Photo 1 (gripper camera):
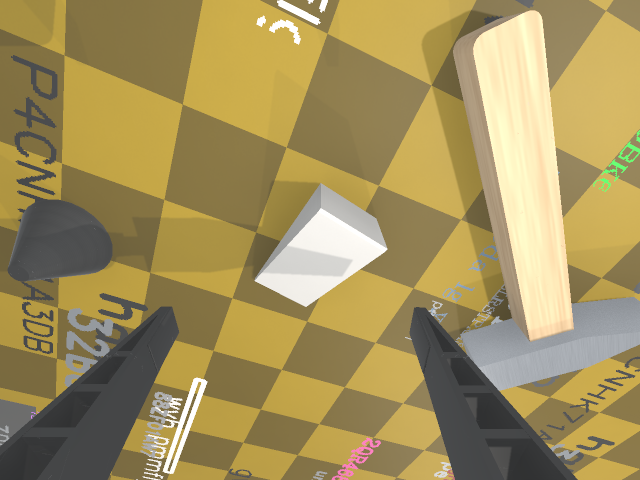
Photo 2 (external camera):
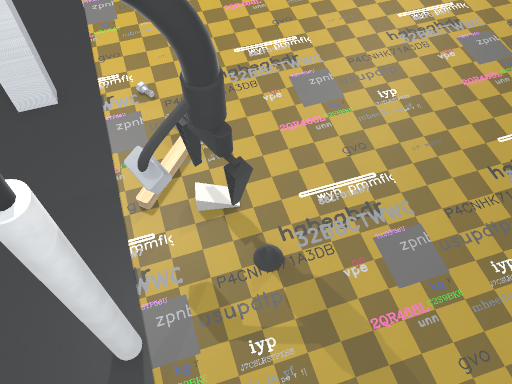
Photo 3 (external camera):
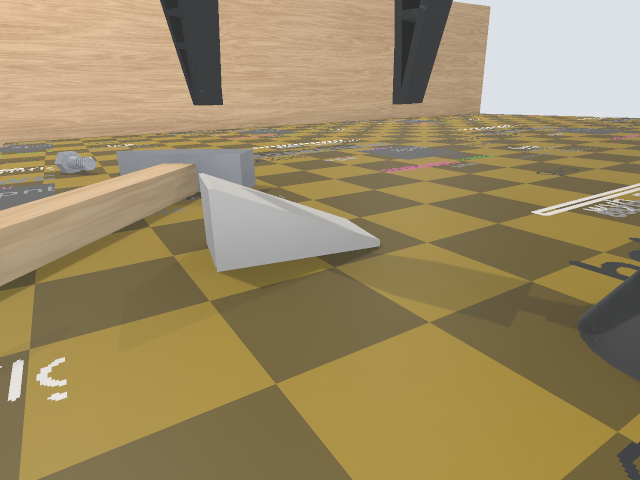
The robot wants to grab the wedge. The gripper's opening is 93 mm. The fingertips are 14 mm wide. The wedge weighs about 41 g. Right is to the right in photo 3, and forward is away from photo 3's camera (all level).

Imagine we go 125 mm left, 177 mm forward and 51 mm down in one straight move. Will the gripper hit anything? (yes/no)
yes
